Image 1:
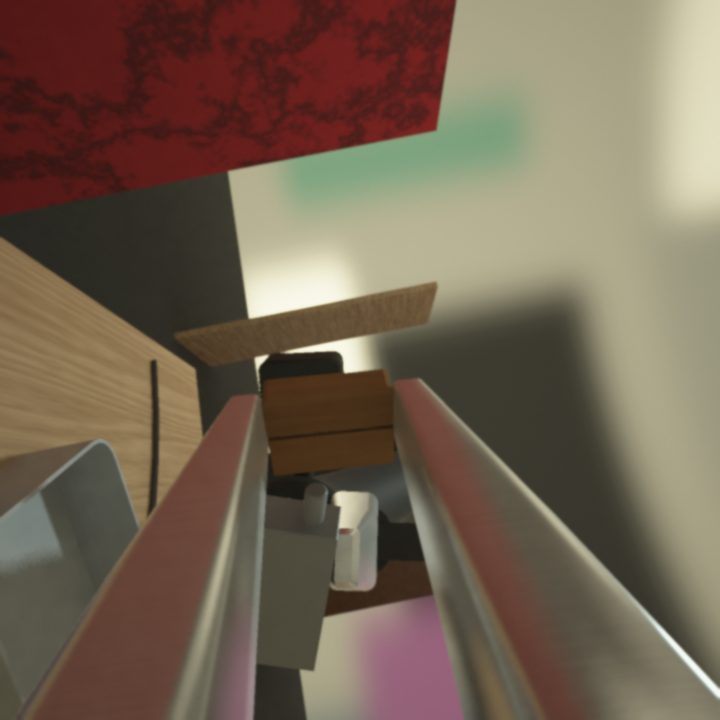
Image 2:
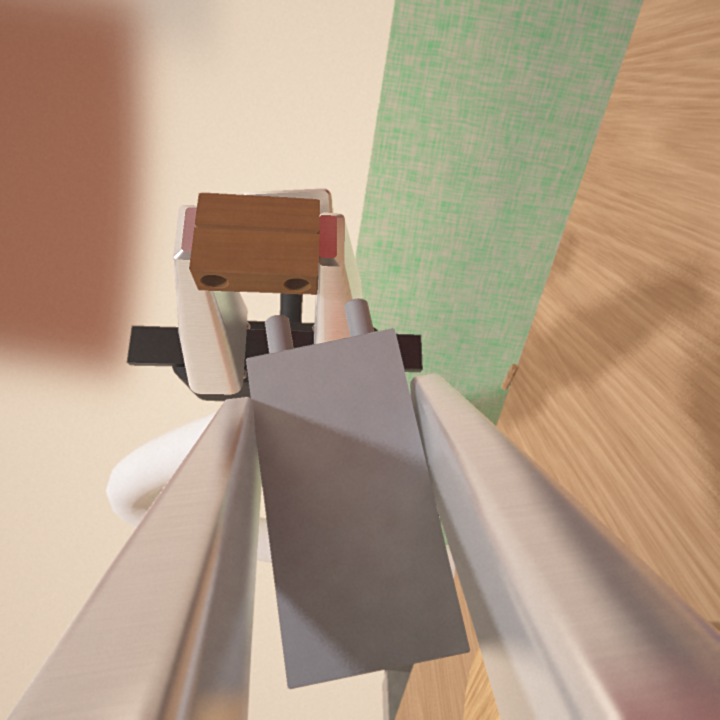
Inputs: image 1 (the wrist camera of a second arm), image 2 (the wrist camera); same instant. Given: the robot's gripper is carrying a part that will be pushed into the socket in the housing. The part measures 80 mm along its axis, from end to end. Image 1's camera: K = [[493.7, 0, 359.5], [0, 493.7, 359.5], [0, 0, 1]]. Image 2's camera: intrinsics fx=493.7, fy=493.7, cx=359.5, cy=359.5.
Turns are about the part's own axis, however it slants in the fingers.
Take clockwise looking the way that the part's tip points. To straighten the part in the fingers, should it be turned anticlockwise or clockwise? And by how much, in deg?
5 degrees clockwise
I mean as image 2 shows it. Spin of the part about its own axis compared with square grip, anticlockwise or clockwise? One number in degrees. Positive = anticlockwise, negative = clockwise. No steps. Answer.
5
